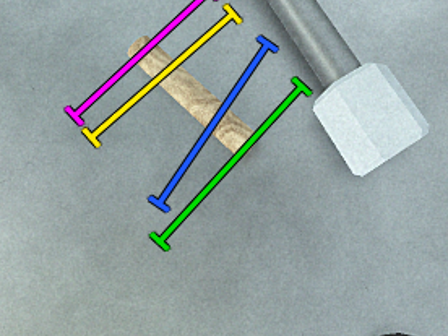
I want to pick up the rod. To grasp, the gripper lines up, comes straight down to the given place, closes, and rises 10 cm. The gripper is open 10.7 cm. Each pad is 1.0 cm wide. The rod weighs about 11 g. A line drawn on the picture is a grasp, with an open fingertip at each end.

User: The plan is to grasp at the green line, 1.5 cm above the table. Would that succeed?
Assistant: No.
